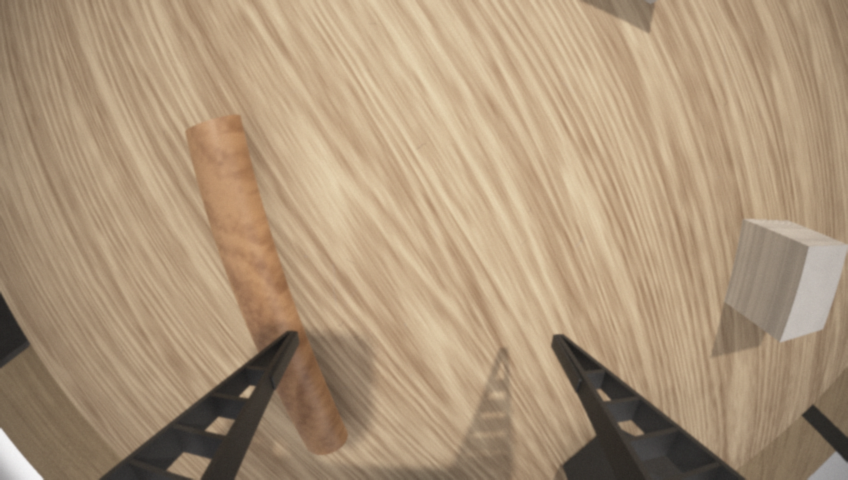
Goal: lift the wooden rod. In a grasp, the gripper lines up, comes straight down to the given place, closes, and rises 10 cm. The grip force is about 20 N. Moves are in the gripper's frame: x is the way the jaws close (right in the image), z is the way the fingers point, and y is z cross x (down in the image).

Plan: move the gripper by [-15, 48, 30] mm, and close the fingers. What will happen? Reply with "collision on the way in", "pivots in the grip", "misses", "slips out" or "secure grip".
collision on the way in

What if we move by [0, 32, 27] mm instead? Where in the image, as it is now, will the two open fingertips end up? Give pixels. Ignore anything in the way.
[325, 367] and [521, 369]

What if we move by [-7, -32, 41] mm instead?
[305, 216] and [515, 219]

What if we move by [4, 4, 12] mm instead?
[320, 330] and [550, 332]

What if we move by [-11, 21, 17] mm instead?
[291, 357] and [503, 363]

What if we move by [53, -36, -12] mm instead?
[468, 251] and [716, 253]

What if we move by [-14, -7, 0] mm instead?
[259, 317] and [516, 324]

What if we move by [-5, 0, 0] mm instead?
[285, 336] and [537, 341]
